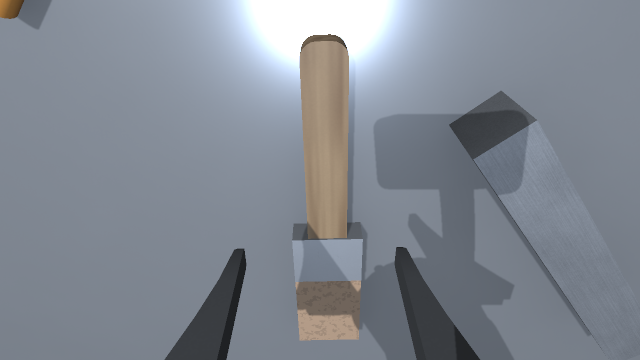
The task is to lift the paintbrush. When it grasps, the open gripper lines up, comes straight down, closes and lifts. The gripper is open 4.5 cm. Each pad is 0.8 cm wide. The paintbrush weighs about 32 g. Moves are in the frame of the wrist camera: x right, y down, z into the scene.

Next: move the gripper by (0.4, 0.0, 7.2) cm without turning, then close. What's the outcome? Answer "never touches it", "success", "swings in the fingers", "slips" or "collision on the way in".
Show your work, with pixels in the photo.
Open fingertips: (281, 228) and (376, 227)
Their height above the table: 0.5 cm
Way in: clear.
The fingers overlap it by 0.8 cm from their tips.
Width at the pads: 3.1 cm
Once gripped, the pads press on it head-on.
Weight: about 32 g
Center of mass: (327, 231), 0.1 cm horizontally from the middle of where it's gripped
The pads can hold that.
Answer: success
